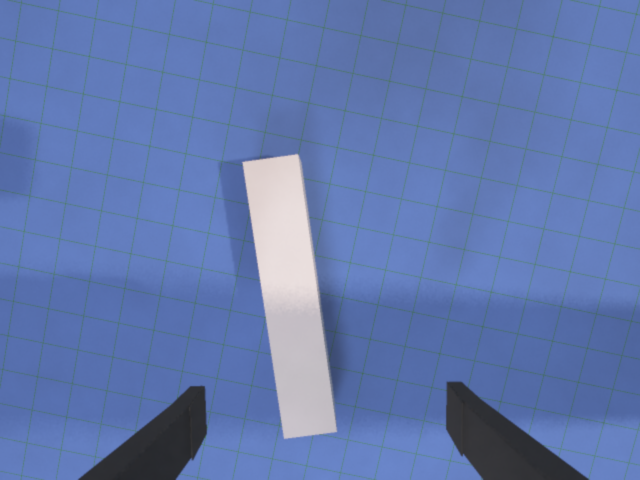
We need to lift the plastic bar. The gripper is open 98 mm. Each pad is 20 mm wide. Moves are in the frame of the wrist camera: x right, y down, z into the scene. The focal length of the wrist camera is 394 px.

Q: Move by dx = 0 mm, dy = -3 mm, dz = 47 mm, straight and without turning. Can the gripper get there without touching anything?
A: Yes.

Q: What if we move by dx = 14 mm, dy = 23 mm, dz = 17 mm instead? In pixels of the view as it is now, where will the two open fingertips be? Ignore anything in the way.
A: (248, 443) and (465, 439)
